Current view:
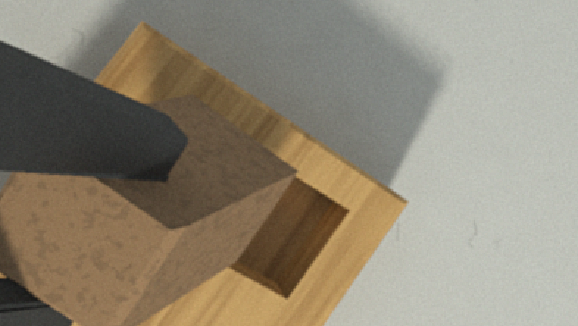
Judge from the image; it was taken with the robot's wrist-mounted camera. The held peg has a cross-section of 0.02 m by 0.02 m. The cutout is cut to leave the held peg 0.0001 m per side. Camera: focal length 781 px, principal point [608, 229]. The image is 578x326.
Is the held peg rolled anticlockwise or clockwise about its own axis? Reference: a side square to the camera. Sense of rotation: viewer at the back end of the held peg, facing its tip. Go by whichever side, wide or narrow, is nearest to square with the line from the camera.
anticlockwise
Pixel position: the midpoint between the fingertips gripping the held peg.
[119, 229]
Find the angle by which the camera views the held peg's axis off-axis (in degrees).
30.2°
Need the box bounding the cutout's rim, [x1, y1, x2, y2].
[184, 149, 350, 299]
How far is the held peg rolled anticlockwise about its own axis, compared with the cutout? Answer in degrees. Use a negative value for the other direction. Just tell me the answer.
1.0
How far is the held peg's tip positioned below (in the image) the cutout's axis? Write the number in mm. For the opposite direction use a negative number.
-10
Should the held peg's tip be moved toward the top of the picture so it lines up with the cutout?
no
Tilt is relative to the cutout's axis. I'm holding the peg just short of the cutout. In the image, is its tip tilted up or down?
Up
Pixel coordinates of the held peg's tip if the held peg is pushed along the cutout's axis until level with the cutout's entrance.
[213, 173]
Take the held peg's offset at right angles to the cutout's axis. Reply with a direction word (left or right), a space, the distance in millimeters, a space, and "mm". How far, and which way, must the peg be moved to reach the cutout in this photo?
right 9 mm
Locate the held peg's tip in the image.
[218, 179]
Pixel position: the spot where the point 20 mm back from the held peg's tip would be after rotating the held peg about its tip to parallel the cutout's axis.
[230, 194]
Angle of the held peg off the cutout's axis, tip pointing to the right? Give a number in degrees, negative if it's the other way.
31.9
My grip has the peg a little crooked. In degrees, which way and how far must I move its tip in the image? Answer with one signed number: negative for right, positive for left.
31.9°
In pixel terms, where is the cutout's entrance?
[271, 226]
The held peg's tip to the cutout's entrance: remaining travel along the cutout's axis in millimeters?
Can't tell exactly from nearly end-on: about 3 to 20 mm. A look from the side would help.
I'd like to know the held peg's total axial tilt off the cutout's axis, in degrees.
32.4°
